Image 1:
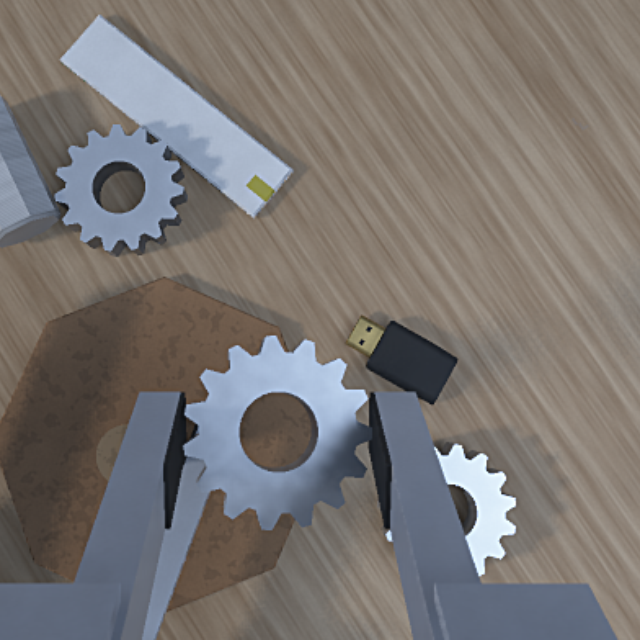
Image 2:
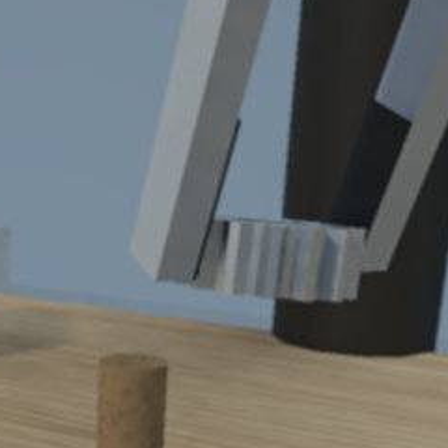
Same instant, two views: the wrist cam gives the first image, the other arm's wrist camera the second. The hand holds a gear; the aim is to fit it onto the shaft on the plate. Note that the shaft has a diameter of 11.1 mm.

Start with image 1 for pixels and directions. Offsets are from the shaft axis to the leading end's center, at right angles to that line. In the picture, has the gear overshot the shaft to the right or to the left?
It has overshot to the right.
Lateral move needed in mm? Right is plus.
-27 mm
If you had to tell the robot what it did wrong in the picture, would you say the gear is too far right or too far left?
I'd say it's too far right.
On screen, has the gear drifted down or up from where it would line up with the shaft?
Up
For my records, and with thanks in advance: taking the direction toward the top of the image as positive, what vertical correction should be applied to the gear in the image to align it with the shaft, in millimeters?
-5 mm
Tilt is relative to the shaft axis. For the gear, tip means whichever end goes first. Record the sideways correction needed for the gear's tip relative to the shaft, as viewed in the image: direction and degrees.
Right, 3.9°
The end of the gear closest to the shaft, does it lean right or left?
It leans left.
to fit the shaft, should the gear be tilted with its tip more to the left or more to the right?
right
